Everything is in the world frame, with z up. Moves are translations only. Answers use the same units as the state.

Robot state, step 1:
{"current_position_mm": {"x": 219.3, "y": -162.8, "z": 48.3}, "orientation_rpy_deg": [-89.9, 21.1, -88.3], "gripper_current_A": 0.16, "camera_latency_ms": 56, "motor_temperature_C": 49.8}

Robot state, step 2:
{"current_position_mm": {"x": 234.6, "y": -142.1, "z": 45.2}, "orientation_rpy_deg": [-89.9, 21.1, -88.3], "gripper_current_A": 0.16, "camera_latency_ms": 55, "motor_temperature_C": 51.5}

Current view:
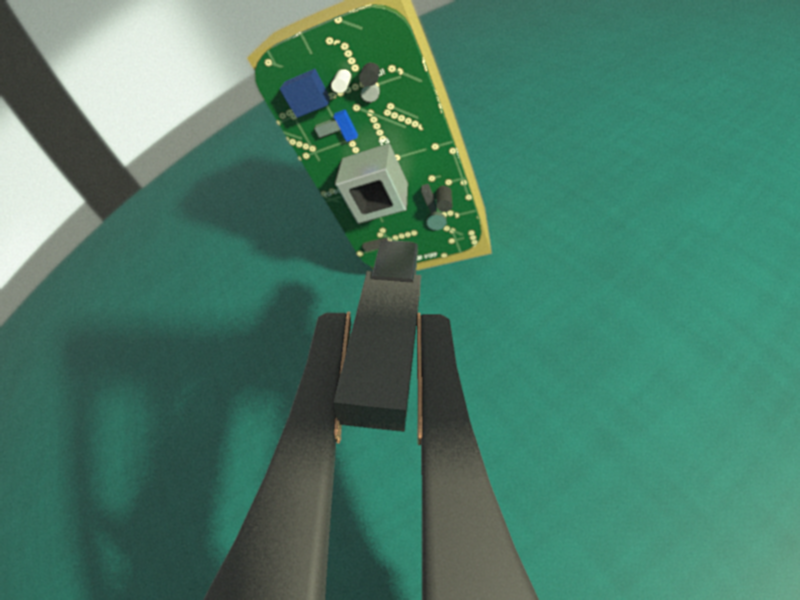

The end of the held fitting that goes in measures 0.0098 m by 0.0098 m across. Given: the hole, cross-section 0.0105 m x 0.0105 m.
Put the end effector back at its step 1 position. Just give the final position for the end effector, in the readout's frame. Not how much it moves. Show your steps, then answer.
Now at {"x": 234.6, "y": -142.1, "z": 45.2}
Move by {"x": -15.3, "y": -20.7, "z": 3.1}
x: 234.6 - 15.3 = 219.3
y: -142.1 - 20.7 = -162.8
z: 45.2 + 3.1 = 48.3
Answer: {"x": 219.3, "y": -162.8, "z": 48.3}
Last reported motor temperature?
51.5 C
